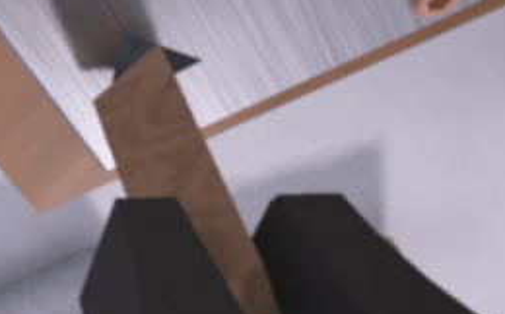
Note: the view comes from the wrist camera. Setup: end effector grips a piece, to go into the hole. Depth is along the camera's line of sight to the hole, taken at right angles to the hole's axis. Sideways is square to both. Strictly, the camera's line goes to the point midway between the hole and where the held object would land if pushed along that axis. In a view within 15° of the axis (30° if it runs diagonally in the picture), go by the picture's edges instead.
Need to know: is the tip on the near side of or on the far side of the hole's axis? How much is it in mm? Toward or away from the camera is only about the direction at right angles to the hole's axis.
Far side, 0.6 mm
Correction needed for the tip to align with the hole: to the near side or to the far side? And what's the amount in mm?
Near side, 0.6 mm
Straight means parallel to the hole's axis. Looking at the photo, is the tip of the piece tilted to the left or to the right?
To the right.
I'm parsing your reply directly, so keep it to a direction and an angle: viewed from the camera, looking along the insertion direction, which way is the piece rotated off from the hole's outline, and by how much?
clockwise 38°
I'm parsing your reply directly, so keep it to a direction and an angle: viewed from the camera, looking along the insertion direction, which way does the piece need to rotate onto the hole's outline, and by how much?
counterclockwise 38°
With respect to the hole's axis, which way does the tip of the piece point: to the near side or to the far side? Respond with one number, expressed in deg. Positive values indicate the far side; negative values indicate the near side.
0
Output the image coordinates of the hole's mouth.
[143, 66]
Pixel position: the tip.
[144, 82]
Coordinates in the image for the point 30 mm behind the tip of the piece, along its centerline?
[216, 253]
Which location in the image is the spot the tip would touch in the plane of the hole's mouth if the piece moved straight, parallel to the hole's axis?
[138, 72]
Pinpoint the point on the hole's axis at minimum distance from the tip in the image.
[148, 77]
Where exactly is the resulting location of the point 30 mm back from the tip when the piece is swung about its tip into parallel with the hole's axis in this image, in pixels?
[230, 248]
